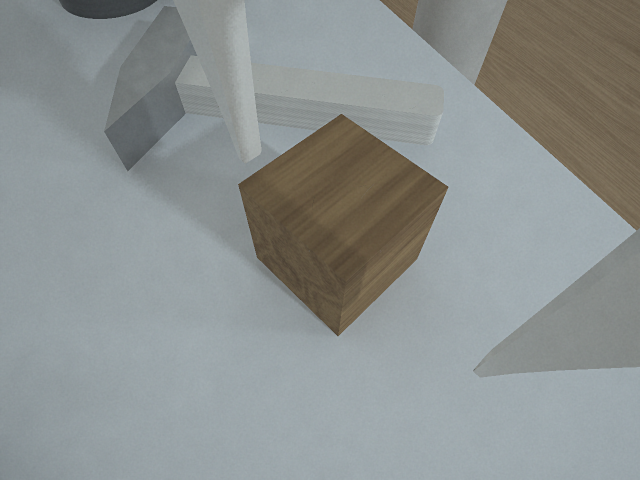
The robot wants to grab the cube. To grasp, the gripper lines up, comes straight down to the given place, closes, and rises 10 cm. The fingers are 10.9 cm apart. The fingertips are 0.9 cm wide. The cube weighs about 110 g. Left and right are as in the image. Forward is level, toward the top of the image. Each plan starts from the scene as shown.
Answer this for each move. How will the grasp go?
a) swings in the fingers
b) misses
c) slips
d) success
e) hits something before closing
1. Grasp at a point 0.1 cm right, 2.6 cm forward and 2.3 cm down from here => d
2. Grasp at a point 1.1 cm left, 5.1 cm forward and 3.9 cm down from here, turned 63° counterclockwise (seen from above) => c
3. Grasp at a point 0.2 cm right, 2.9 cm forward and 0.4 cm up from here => b
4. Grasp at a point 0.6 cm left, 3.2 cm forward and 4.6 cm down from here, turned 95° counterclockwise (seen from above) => d
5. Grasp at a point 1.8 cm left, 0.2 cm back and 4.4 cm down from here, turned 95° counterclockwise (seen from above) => e
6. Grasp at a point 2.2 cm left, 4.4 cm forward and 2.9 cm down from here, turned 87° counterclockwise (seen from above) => d
